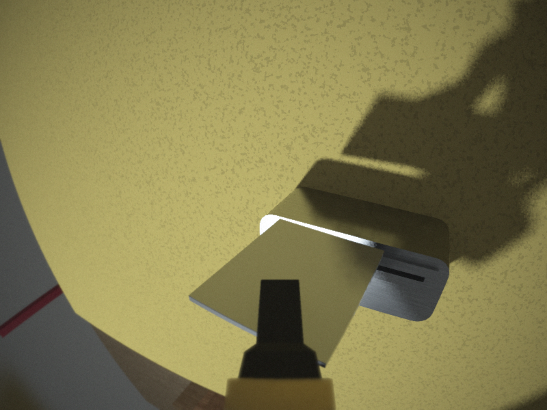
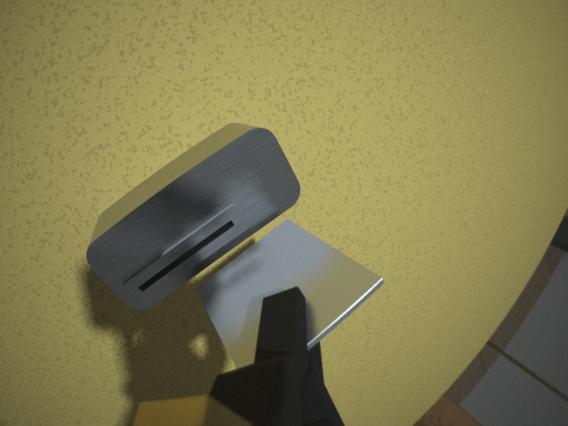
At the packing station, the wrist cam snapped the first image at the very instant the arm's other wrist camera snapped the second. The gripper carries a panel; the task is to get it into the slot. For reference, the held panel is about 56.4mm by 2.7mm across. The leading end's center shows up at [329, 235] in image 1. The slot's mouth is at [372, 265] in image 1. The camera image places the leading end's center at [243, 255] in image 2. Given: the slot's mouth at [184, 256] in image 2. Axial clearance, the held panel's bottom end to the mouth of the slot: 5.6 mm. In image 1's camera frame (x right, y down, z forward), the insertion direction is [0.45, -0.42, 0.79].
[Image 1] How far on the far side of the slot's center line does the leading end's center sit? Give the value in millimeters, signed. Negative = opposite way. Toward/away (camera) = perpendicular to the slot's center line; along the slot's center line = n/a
-9
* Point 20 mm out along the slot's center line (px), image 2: [191, 277]
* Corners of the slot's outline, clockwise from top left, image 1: [321, 248], [425, 277], [423, 282], [320, 253]
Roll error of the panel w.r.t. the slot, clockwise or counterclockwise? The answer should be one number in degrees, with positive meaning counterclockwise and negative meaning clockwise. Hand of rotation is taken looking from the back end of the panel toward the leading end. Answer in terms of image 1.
0
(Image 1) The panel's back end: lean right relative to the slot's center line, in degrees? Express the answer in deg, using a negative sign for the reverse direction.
-3
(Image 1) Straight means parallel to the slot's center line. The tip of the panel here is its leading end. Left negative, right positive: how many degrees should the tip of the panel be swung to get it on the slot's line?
-3°
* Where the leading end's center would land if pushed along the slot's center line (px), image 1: [332, 230]
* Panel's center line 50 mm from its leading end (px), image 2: [292, 308]
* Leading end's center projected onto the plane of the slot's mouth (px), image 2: [239, 250]
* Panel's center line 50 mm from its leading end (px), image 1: [277, 298]
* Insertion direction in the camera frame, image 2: [-0.43, -0.32, 0.84]
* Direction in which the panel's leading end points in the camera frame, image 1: [0.51, -0.41, 0.76]
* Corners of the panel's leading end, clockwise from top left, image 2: [195, 288], [286, 218], [289, 222], [199, 291]
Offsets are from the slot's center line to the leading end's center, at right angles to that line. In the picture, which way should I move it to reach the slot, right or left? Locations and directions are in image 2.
left
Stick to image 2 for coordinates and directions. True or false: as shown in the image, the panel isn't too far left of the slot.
True
